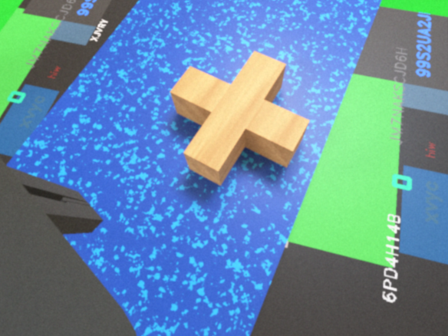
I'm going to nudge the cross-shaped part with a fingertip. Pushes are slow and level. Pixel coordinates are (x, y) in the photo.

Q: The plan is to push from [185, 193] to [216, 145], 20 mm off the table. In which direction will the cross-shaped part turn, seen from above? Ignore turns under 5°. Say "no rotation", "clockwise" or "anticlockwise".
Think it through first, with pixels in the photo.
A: In the photo, it goes mostly up.
The center of mass is at [237, 116].
The push's line passes through the center of mass.
Pushing up, through the center of mass, slides it with almost no turn.
Answer: no rotation
